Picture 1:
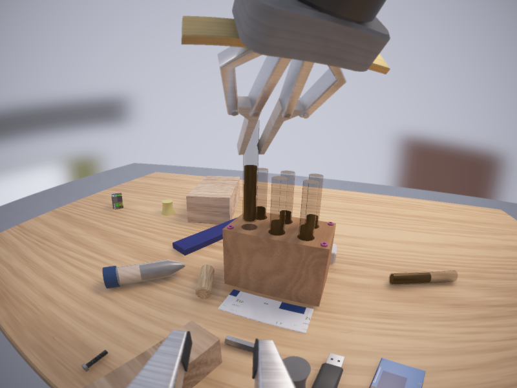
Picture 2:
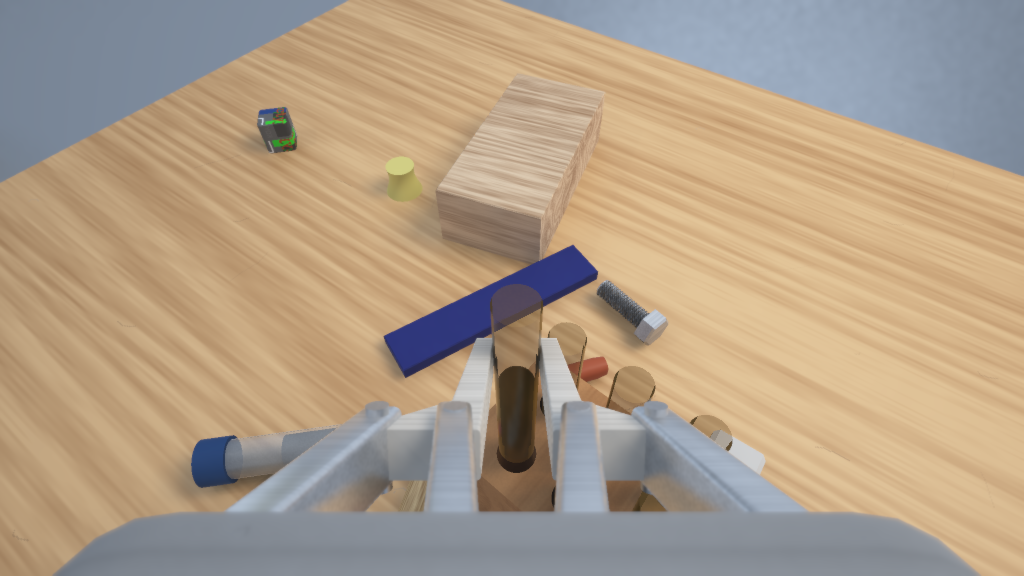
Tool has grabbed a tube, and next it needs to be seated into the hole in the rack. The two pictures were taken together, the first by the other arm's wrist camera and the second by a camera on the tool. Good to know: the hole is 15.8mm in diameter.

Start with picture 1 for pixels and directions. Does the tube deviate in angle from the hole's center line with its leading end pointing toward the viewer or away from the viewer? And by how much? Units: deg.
0°
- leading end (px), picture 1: (249, 220)
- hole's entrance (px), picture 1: (249, 226)
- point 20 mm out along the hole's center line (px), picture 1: (249, 207)
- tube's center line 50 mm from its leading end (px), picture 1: (250, 168)
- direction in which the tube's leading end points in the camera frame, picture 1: [-0.03, 0.96, 0.29]
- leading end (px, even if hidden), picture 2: (516, 446)
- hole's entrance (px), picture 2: (516, 453)
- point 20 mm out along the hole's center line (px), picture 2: (516, 432)
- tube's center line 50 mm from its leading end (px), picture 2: (516, 385)
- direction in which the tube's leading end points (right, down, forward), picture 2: [0.00, 0.62, 0.78]
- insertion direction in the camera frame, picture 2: [0.00, 0.62, 0.78]
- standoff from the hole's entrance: 7.0 mm
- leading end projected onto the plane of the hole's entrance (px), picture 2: (516, 453)
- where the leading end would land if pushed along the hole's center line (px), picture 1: (249, 226)
